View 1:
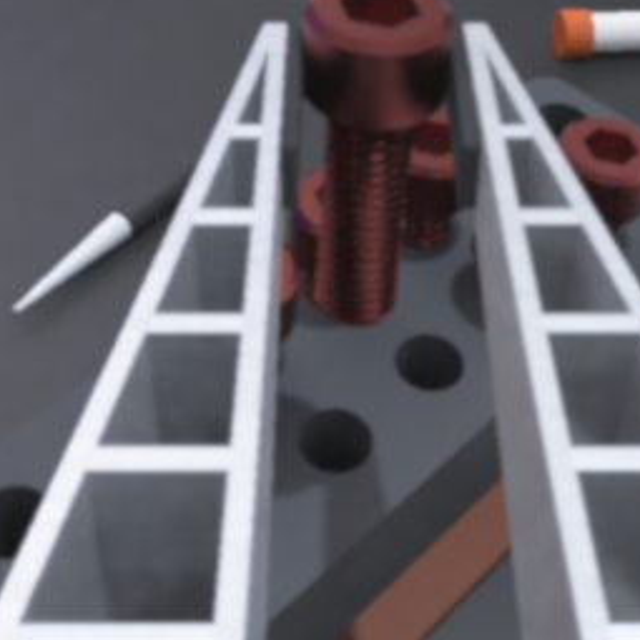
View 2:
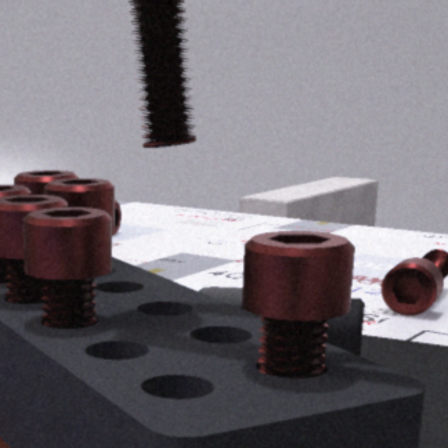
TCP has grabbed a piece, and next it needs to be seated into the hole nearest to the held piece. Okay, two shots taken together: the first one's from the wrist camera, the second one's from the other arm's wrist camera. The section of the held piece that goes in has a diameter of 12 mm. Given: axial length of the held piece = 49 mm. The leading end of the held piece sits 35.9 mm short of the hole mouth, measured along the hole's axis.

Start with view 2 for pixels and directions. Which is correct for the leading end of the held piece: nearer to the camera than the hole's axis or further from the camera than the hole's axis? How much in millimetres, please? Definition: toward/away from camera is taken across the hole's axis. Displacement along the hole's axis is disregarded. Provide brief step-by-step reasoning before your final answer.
View 2: lower end at [169, 144], hole at [164, 308]
View 1: lower end at [355, 300], hole at [335, 440]
Let g be the gap along the axis, d the offset away from view 2's camera, and s the offset to the right in view 2
s ≈ 0.5 mm
In view 2 it looks 34.9 mm out along the axis: 0.97 g + 0.25 d = 34.9
In view 1 it looks 0.7 mm across the axis (right is positive): 0.93 d + 0.36 s = 0.7
Solving: g = 35.8 mm, d = 0.6 mm
So: 0.6 mm further
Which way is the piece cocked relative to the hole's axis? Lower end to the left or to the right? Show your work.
Lower end at [169, 144]
20 mm back along its center line: [161, 45]
If it were straight, that would be at [171, 45]
The difference has a component of 10.3 px to the left
At about 4.87 px/mm, that's 10.3 / 4.87 = 2.1 mm
Its rear end leans asin(2.1 / 20) = 6° that way, so its lower end points to the right
So: right
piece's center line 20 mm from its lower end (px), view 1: [364, 193]
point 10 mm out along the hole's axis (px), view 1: [339, 404]
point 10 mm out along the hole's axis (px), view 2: [165, 264]
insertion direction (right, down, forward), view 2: [0.02, 0.95, 0.32]
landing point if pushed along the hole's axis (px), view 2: [166, 307]
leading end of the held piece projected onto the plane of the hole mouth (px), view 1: [339, 442]
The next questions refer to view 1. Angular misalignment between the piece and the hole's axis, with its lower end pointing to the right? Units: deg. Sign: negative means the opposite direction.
+1
